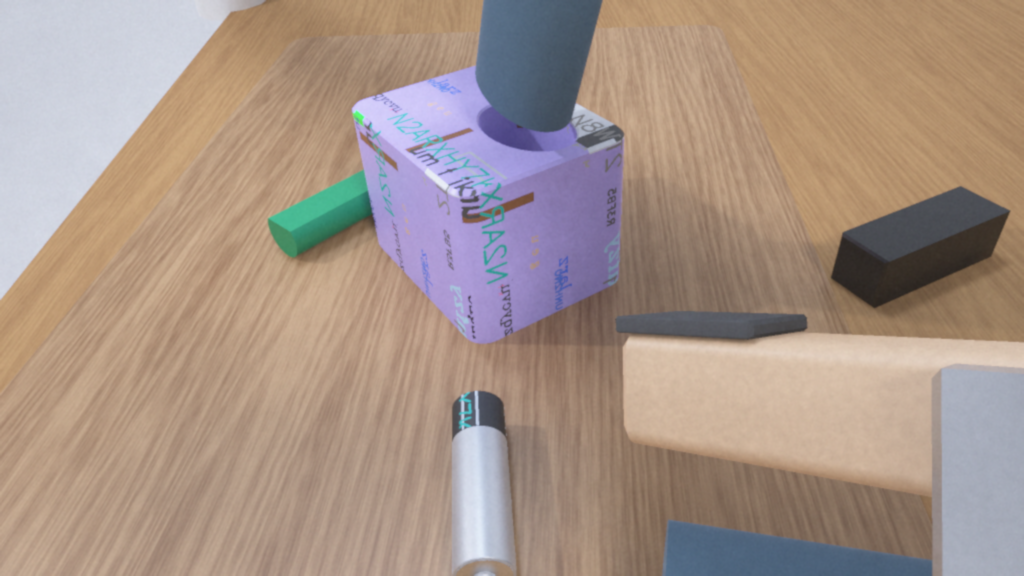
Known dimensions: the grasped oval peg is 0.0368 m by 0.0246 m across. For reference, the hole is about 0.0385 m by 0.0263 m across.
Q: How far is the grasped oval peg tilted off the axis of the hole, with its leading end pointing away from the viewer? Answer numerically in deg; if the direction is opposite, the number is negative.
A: 16

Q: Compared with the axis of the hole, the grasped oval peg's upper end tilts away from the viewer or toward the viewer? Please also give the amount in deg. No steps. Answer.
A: 16 degrees toward

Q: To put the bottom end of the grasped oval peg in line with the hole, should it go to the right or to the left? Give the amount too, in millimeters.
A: 0.4 mm right

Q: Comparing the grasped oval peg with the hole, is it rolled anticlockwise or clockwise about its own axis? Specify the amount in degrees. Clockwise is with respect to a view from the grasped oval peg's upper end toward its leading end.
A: 1 degree clockwise

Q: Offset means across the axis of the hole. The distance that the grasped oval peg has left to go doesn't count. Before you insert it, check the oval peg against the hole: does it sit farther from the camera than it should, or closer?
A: Closer

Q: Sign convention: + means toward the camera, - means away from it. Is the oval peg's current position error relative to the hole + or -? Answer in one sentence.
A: The error is +.
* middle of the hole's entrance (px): [526, 124]
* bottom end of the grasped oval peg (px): [523, 89]
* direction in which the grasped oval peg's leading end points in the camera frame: [-0.13, 0.58, 0.81]
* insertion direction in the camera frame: [0.06, 0.78, 0.62]
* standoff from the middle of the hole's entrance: 14.5 mm
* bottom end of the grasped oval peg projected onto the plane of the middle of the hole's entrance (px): [525, 135]
